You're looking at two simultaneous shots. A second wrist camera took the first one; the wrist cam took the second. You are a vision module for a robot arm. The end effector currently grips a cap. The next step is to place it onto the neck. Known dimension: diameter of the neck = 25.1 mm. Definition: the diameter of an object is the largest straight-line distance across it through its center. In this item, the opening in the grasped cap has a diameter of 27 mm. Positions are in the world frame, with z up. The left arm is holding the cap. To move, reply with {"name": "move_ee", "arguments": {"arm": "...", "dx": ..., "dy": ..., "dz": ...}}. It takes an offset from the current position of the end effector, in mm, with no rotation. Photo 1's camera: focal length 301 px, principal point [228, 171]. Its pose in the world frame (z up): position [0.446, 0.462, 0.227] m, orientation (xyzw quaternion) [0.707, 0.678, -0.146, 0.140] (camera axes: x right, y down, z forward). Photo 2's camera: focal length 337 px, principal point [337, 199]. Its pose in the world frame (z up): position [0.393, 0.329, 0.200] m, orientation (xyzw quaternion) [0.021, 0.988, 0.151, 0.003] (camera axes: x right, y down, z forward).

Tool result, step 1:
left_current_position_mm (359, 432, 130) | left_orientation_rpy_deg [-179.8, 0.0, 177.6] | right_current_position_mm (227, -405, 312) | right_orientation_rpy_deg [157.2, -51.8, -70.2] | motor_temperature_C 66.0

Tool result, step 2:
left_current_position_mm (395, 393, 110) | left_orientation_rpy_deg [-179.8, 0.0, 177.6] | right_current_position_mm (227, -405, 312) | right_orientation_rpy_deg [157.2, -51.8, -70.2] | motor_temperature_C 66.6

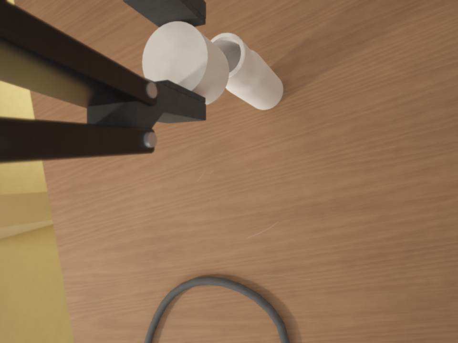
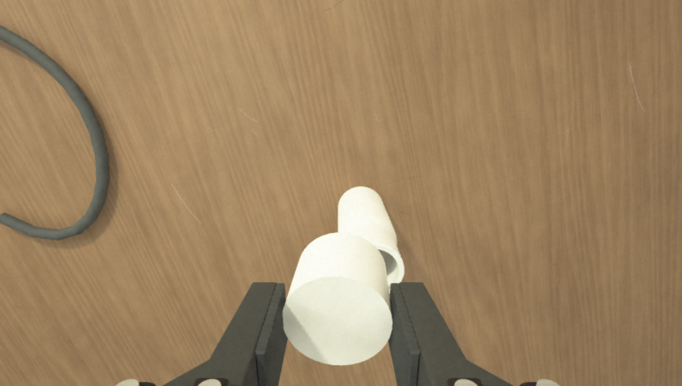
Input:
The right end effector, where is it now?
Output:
(227, -405, 312)
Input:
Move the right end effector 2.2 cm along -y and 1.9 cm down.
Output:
{"name": "move_ee", "arguments": {"arm": "right", "dx": 0, "dy": -22, "dz": -19}}
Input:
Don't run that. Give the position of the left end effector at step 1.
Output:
(359, 432, 130)
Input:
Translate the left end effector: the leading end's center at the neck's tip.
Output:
{"name": "move_ee", "arguments": {"arm": "left", "dx": -13, "dy": 8, "dz": -12}}
